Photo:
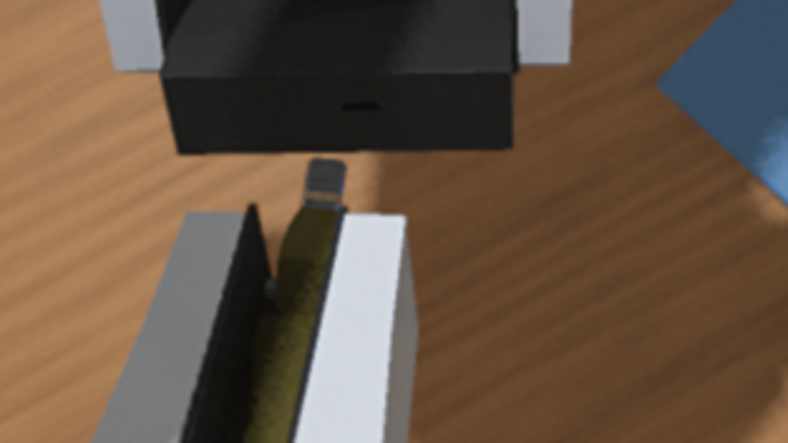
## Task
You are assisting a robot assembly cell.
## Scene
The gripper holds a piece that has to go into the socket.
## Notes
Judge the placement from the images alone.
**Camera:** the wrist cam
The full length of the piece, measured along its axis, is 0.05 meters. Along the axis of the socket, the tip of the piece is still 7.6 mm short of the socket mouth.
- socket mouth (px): [360, 106]
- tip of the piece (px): [327, 161]
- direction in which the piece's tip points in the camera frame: [0.01, -0.68, 0.74]
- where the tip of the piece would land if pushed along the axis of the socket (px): [335, 113]
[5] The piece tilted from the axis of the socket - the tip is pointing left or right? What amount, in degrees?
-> 0°
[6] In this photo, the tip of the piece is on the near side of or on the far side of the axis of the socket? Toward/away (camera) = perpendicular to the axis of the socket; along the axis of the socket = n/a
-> far side
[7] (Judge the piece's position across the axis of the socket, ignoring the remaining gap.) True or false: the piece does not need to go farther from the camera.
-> True
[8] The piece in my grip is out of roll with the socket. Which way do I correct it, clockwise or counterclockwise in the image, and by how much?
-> Counterclockwise, by 9°.
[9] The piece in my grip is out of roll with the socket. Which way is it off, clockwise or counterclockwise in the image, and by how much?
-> Clockwise, by 9°.
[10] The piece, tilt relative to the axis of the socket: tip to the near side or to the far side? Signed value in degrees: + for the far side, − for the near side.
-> -5
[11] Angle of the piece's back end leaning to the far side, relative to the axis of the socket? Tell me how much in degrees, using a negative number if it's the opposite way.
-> 5
